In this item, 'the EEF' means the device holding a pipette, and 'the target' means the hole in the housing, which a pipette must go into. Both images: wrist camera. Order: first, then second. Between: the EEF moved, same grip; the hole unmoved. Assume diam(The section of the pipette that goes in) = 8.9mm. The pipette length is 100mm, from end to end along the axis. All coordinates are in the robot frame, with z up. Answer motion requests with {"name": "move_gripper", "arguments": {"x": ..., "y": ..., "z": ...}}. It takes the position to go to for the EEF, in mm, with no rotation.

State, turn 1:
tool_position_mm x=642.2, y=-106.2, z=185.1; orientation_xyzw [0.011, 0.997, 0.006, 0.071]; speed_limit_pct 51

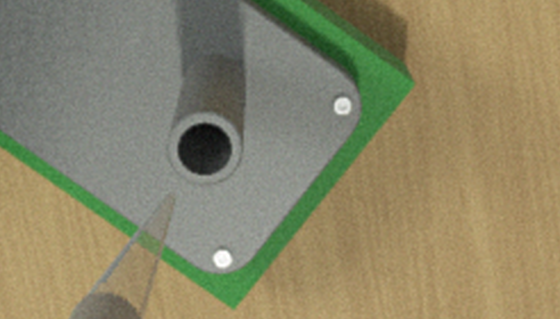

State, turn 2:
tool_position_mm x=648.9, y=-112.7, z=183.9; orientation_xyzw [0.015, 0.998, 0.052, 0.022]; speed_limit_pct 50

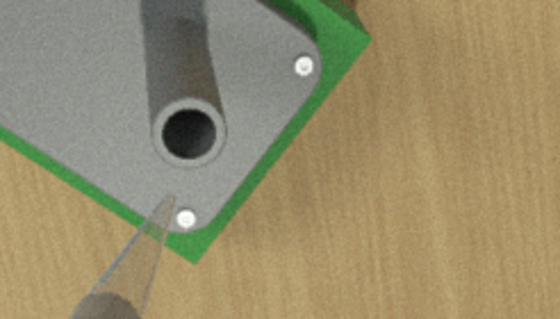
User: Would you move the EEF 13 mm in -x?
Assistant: {"name": "move_gripper", "arguments": {"x": 635.9, "y": -112.7, "z": 183.9}}
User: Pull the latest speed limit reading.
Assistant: 50%
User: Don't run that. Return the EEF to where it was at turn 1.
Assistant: {"name": "move_gripper", "arguments": {"x": 642.2, "y": -106.2, "z": 185.1}}
